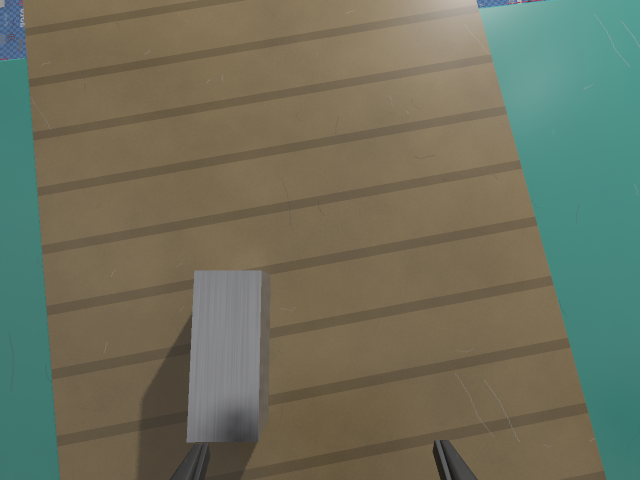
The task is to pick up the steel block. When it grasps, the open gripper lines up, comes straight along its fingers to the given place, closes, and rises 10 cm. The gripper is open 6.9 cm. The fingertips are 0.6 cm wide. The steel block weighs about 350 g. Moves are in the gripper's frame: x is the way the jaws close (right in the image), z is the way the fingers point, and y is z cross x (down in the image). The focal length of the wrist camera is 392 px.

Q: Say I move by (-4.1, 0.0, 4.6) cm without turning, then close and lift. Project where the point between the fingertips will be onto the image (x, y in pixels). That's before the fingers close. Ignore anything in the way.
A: (220, 346)

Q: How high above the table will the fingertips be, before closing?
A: 1.2 cm

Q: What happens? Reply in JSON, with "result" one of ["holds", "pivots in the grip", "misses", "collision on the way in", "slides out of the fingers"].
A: {"result": "holds"}

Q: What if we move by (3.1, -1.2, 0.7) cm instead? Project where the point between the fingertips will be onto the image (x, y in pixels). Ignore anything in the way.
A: (419, 399)

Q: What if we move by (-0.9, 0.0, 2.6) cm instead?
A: (295, 382)

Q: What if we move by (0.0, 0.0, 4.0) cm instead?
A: (320, 354)

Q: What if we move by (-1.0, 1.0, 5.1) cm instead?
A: (297, 355)
